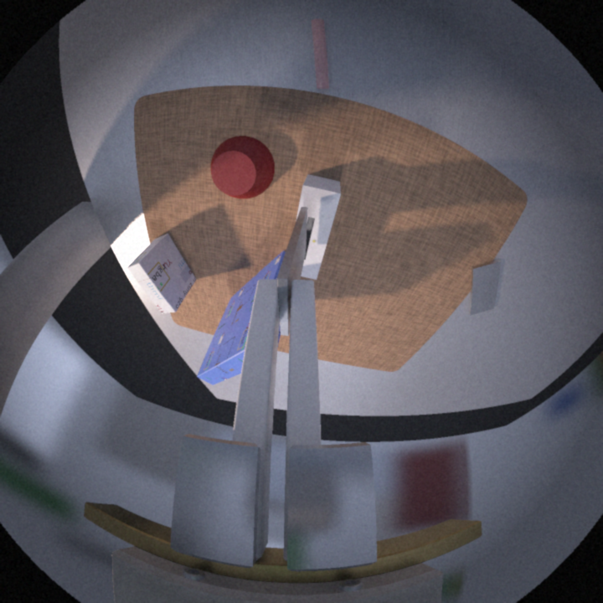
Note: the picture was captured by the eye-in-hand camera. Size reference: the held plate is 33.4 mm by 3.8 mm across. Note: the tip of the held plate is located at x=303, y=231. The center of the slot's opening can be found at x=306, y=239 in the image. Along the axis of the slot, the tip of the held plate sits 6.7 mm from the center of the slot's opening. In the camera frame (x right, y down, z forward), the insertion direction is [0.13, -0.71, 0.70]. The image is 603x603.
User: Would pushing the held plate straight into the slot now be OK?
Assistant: No. Turn the held plate 9 degrees clockwise, as seen from its tail end. Move the held plate 3.3 mm to the right and 9.4 mm further from the camera. Then push it straight in.
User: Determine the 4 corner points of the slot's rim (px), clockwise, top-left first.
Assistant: x=308, y=216, x=315, y=218, x=305, y=259, x=299, y=258
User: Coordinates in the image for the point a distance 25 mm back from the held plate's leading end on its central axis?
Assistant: x=298, y=251
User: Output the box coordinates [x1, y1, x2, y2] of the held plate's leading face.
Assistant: [300, 206, 307, 253]
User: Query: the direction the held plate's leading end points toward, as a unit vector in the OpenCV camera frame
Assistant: [0.13, -0.71, 0.70]
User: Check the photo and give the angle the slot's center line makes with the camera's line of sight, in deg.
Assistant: 30 degrees
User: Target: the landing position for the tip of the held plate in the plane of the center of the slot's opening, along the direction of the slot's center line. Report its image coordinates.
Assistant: x=304, y=226
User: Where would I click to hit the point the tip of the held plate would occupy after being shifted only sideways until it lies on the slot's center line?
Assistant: x=305, y=244
